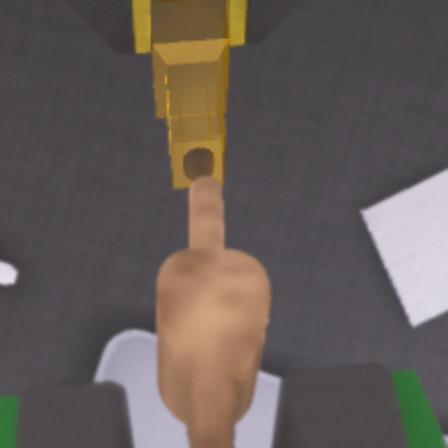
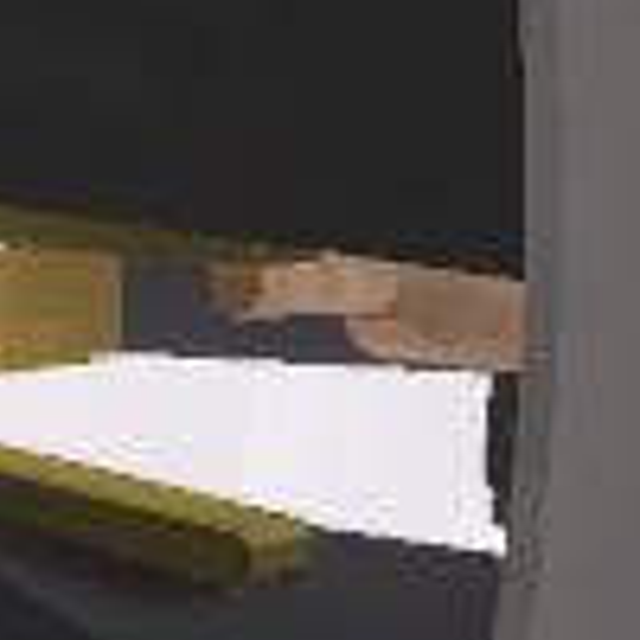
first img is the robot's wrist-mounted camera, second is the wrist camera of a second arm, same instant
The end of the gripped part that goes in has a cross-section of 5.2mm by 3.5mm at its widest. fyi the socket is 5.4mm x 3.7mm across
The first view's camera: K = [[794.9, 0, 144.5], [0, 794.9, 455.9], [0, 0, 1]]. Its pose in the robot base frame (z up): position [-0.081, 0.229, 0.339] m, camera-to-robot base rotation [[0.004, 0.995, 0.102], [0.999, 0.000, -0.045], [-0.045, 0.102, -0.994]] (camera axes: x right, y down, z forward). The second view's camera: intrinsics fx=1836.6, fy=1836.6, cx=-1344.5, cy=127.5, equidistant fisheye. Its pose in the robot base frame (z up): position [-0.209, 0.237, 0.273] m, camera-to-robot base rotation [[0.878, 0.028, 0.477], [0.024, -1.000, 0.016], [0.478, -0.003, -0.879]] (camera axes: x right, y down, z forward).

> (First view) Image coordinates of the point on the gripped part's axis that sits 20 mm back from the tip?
[209, 333]
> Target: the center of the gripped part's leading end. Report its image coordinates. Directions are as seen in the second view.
[235, 283]
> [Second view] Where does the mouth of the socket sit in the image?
[79, 291]
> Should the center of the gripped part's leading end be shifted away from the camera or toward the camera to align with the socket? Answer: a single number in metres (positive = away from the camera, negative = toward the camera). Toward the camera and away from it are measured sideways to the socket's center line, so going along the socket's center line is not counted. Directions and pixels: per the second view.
+0.0044
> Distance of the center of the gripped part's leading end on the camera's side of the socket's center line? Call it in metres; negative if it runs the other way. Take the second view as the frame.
+0.0044
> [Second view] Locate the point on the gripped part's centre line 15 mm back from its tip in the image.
[412, 279]
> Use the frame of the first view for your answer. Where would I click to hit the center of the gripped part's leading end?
[205, 194]
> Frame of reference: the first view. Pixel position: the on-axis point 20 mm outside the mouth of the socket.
[211, 304]
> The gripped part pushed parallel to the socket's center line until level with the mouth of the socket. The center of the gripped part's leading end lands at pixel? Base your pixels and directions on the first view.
[199, 135]
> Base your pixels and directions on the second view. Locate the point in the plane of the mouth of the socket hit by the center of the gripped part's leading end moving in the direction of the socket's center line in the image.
[131, 296]
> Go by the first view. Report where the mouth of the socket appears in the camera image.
[198, 164]
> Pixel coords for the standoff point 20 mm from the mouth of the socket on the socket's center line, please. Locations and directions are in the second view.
[301, 264]
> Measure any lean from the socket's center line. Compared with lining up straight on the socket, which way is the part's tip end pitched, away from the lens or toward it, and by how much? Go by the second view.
Away from the lens, 8°
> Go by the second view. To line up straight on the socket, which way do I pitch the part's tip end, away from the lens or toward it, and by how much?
Toward the lens, 8°
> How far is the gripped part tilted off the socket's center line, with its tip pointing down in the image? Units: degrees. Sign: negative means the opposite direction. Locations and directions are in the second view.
-4
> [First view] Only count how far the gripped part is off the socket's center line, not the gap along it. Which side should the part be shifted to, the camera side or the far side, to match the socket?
The far side, 4.4 mm.
